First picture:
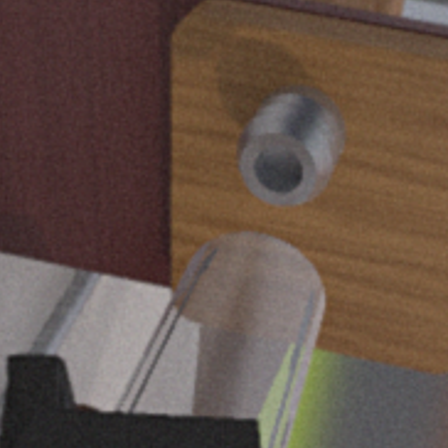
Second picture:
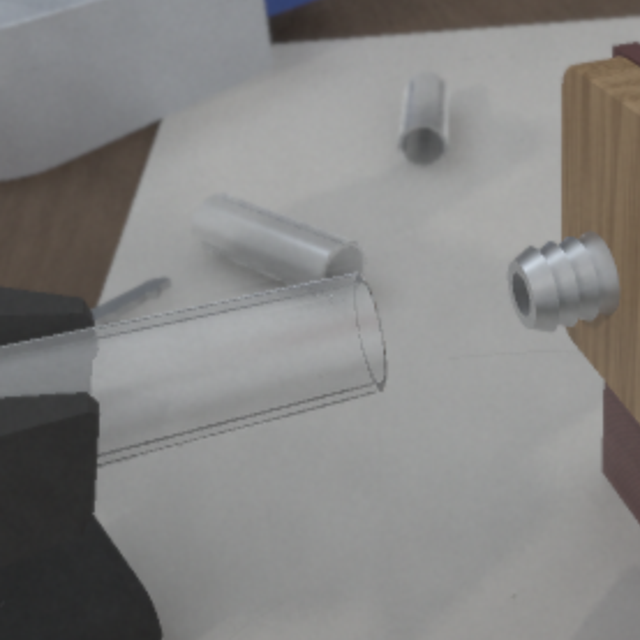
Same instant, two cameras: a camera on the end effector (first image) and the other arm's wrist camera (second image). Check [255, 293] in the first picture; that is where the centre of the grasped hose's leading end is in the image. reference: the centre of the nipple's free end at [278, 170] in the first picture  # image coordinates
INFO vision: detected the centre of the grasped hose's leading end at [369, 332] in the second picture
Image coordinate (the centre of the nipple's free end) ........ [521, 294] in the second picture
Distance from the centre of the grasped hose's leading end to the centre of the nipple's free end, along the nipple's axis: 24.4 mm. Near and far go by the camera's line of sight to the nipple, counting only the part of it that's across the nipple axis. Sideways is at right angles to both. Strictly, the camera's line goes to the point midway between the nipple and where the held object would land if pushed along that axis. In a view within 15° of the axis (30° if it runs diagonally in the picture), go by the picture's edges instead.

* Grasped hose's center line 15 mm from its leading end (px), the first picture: [224, 372]
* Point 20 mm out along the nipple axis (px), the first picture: [238, 242]
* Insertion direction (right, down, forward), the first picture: [0.20, -0.61, 0.77]
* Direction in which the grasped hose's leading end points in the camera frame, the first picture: [0.16, -0.62, 0.77]
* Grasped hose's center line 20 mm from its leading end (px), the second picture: [216, 368]
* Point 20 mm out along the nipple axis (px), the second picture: [394, 329]
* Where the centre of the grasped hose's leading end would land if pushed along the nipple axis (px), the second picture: [530, 287]
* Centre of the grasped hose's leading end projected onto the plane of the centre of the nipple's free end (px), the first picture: [300, 198]

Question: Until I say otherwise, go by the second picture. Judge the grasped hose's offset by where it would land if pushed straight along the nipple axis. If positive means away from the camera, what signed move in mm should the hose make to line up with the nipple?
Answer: +5.0 mm

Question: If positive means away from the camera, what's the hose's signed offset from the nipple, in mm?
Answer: -5.0 mm

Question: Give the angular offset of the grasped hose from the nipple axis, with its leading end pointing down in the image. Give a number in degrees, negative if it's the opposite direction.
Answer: +2

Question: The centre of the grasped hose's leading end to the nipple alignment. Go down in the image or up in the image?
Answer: Down
